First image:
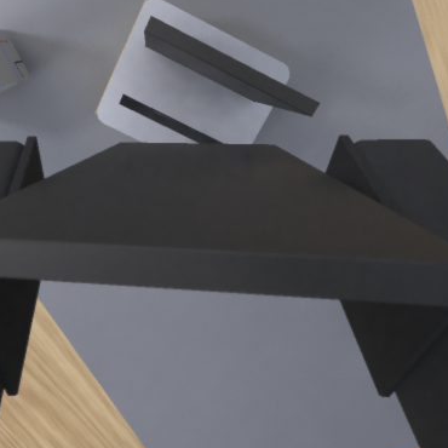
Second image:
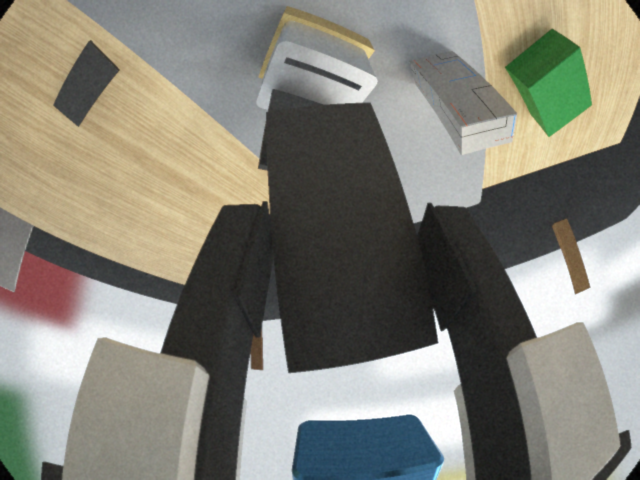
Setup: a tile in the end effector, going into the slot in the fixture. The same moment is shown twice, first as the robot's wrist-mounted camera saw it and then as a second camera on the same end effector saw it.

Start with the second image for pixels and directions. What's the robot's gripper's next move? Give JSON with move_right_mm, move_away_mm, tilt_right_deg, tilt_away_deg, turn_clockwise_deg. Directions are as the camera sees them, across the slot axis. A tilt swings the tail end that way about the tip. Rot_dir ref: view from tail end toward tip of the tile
{"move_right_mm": 3.3, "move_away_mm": 2.7, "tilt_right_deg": -7, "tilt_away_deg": -4, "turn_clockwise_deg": 26}
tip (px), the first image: (195, 149)
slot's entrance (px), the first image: (175, 125)
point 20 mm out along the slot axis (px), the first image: (179, 133)
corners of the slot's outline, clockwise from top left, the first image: (123, 93), (230, 146), (225, 156), (118, 103)
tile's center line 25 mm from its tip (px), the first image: (193, 161)
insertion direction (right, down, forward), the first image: [0.04, -0.30, 0.95]
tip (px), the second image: (319, 107)
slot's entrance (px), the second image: (324, 73)
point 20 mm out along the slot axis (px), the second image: (326, 94)
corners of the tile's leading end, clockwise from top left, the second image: (265, 111), (370, 102), (369, 107), (267, 117)
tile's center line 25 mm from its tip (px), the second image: (329, 156)
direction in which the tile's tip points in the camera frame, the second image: [-0.14, -0.94, 0.31]
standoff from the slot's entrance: 33.5 mm
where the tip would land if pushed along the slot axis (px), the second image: (317, 69)
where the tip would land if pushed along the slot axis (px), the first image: (185, 133)
